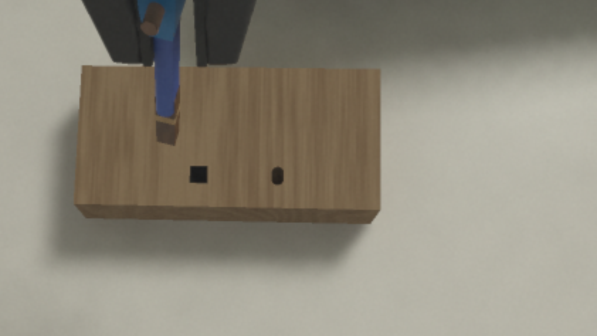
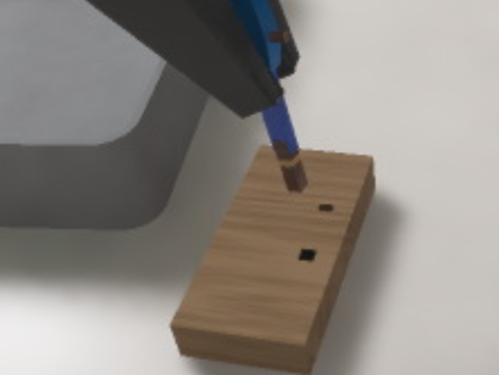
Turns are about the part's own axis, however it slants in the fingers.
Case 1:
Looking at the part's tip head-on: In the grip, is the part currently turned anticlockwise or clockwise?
Anticlockwise
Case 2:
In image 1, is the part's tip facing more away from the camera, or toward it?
Away
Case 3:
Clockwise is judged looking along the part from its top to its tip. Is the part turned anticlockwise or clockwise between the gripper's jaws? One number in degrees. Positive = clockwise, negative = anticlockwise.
12
